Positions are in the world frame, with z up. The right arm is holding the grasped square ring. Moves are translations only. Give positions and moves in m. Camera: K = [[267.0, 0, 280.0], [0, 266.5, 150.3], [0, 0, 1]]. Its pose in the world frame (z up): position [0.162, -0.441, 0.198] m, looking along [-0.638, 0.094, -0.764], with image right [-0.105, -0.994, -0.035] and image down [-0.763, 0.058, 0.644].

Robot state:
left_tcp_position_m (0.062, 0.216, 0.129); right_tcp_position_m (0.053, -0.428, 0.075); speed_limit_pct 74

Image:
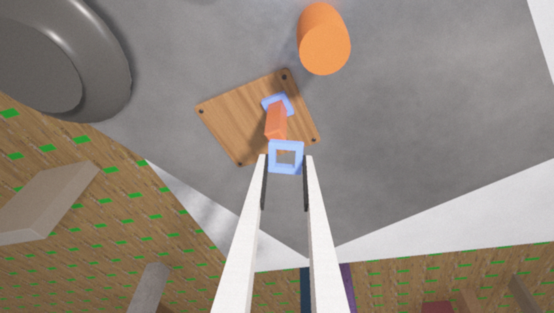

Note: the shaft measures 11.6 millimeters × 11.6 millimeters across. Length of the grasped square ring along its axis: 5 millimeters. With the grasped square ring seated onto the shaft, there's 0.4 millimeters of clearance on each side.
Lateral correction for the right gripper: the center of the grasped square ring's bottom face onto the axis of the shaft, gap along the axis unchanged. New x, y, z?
(0.049, -0.420, 0.075)
